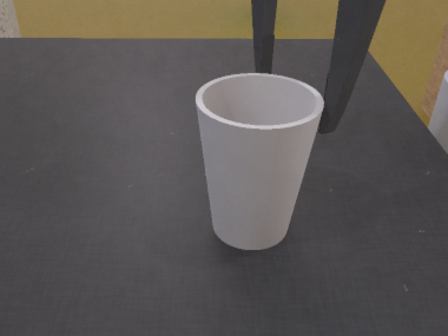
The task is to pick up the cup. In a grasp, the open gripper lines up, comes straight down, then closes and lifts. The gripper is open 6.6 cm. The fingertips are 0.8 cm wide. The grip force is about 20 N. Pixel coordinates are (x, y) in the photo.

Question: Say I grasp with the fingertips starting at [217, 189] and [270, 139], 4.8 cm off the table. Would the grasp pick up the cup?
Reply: No.
